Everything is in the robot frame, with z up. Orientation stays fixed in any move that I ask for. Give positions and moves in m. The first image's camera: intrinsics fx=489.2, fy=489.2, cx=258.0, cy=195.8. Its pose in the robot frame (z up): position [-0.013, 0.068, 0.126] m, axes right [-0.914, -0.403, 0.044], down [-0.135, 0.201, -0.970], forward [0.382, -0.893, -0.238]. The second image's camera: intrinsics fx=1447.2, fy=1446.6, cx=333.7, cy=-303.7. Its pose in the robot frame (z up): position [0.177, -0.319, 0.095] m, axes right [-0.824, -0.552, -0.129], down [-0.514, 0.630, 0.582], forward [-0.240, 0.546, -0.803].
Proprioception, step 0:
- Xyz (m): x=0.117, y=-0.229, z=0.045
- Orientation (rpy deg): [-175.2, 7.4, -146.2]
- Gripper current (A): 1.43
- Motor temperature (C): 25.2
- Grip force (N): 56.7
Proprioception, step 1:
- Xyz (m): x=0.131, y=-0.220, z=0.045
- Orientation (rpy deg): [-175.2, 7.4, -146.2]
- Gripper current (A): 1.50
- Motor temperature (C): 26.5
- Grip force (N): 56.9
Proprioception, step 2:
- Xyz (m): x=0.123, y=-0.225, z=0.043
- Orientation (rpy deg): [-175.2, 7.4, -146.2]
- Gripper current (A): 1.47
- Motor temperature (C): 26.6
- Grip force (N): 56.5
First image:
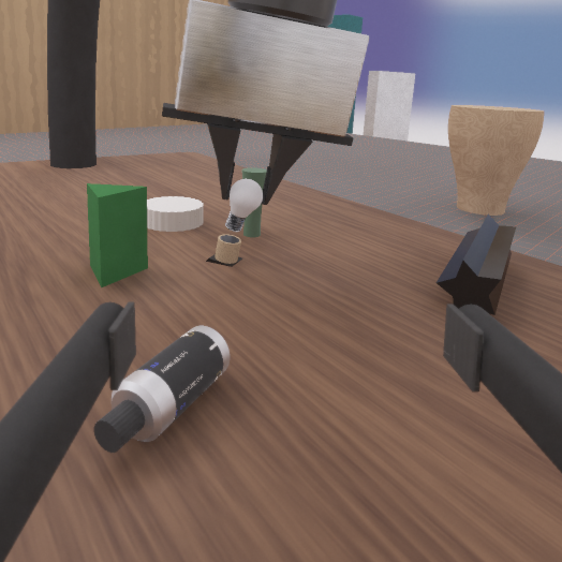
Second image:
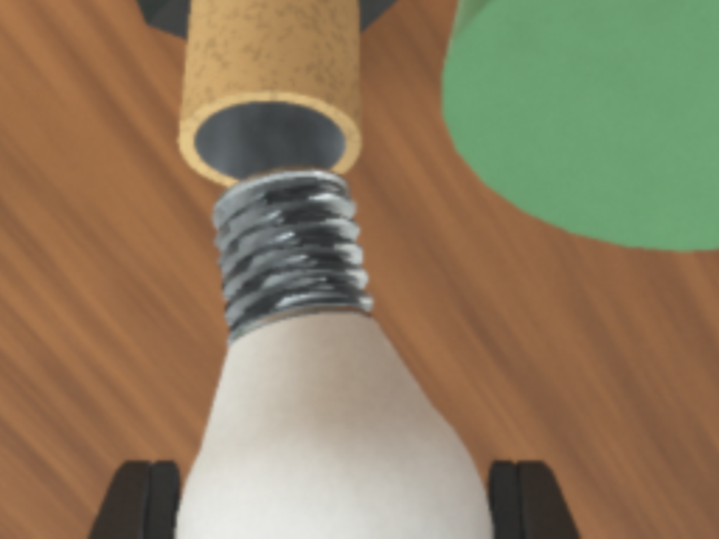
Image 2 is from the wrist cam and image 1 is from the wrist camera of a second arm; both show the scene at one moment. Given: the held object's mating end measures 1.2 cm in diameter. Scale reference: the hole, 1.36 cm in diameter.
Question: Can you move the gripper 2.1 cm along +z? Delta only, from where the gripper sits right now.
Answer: x=0.000, y=0.000, z=0.021
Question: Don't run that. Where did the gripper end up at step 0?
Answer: x=0.117, y=-0.229, z=0.045
